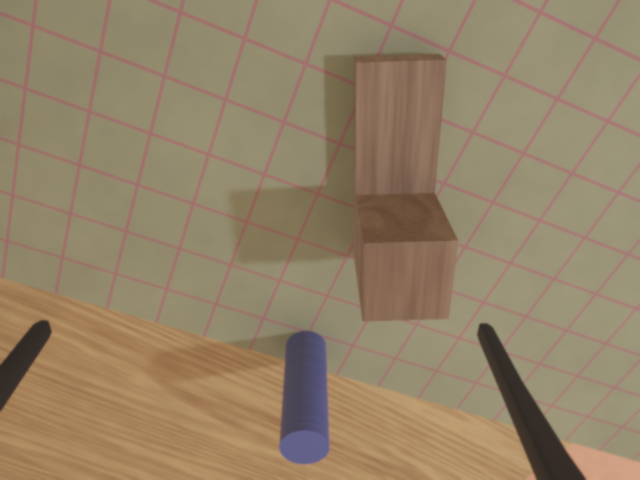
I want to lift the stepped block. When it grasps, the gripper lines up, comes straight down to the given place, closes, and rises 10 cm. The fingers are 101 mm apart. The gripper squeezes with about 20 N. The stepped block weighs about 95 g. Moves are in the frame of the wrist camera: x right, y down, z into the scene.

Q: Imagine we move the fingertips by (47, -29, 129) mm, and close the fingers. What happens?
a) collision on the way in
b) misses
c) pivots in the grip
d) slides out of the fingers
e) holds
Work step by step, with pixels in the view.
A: Open fingertips: (286, 222) and (493, 224)
Their height above the table: 39 mm
Way in: clear.
The fingers overlap it by 26 mm from their tips.
Width at the pads: 41 mm
Once gripped, the pads press on it head-on.
Weight: about 95 g
Center of mass: (397, 216), 3 mm horizontally from the middle of where it's gripped
The pads can hold that.
Answer: e
